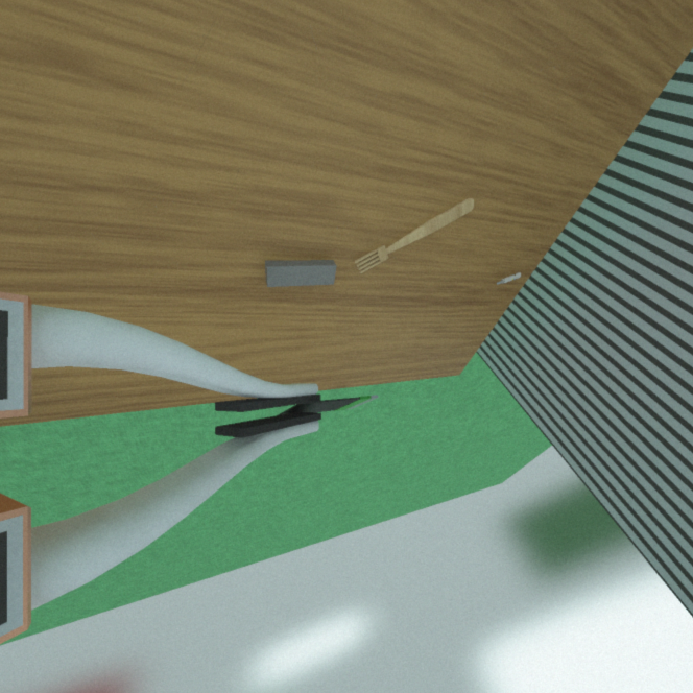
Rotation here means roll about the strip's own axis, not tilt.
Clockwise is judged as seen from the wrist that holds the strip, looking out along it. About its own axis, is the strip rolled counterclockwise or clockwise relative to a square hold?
counterclockwise

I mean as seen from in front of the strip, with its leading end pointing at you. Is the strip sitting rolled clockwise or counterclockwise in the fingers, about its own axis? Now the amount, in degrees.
19 degrees clockwise

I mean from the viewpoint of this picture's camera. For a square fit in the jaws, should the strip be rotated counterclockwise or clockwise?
clockwise
